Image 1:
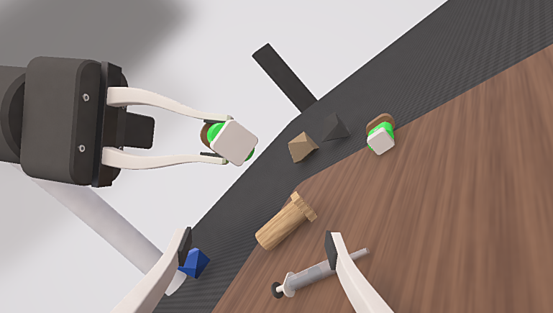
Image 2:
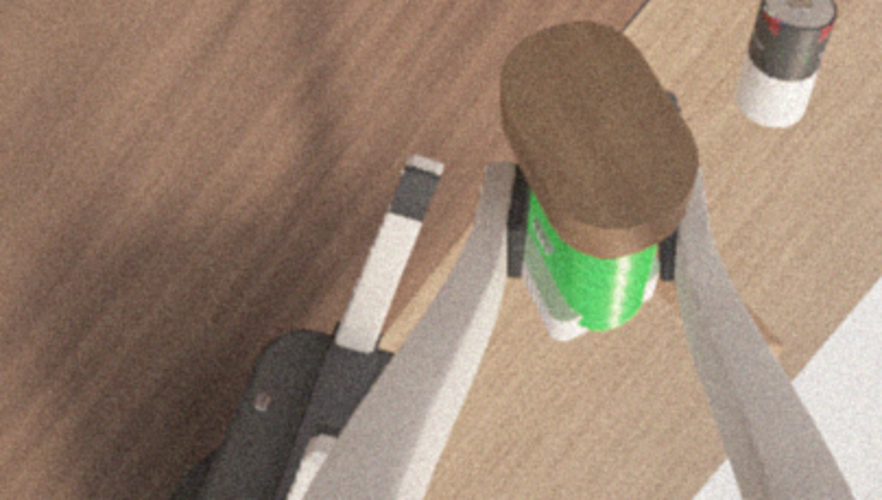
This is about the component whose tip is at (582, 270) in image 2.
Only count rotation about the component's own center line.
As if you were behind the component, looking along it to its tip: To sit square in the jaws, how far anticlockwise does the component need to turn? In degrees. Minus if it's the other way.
-29

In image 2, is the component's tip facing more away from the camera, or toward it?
away

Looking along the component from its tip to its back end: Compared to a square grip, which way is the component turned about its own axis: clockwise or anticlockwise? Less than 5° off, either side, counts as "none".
clockwise

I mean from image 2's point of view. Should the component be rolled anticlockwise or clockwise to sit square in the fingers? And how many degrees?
clockwise, 29°

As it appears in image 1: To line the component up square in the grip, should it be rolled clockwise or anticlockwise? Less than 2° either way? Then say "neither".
anticlockwise
